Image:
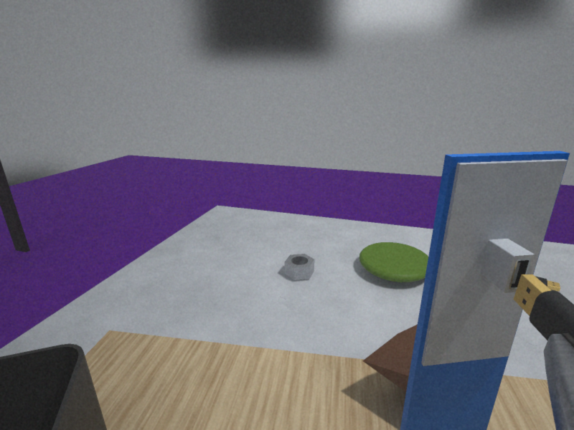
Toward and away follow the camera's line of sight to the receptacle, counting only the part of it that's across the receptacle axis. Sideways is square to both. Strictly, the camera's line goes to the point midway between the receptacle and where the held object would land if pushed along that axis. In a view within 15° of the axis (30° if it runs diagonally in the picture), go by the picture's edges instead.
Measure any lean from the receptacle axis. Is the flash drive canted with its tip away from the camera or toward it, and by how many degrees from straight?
Tip away from the camera, 5°

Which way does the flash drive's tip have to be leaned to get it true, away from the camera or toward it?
Toward

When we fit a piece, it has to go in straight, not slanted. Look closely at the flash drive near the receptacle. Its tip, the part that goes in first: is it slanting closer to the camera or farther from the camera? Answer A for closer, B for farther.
B

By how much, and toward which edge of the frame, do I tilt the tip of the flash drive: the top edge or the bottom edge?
6° toward the bottom edge

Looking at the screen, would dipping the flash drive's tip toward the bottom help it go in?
Yes

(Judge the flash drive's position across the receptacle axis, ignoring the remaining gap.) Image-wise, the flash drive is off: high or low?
Low

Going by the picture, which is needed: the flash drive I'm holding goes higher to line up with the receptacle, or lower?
higher

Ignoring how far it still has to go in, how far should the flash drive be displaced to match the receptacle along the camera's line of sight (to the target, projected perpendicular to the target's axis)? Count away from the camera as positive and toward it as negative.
-2 mm
